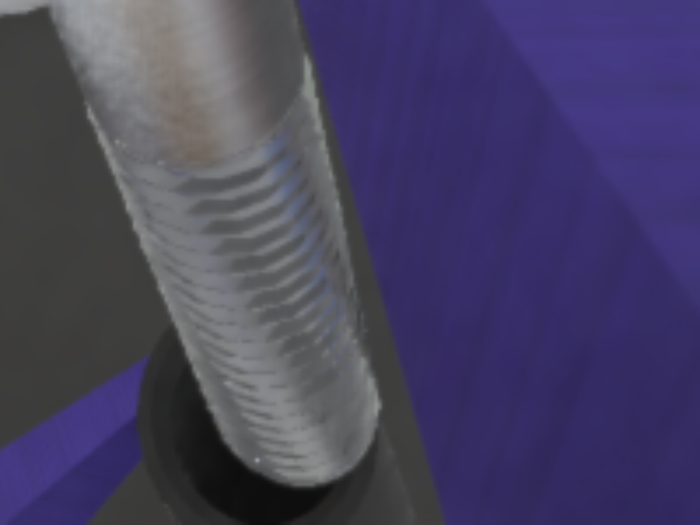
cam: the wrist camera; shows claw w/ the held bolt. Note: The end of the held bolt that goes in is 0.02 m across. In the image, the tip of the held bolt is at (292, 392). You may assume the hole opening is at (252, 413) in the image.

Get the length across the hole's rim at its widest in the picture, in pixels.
200
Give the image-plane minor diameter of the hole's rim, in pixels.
174
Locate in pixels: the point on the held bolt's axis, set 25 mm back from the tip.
(259, 285)
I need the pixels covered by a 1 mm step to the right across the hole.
8.2
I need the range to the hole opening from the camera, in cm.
15.9 cm
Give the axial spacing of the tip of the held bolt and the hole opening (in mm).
4.4
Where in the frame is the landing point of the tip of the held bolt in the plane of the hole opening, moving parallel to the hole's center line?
(299, 409)
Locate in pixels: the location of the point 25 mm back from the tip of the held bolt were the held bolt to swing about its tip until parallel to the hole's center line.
(245, 280)
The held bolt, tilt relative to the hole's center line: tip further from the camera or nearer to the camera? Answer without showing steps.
further
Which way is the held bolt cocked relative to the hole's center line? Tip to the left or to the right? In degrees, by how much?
3 deg left
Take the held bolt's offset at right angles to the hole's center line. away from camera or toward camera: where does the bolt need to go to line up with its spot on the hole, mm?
away from camera, 1.8 mm
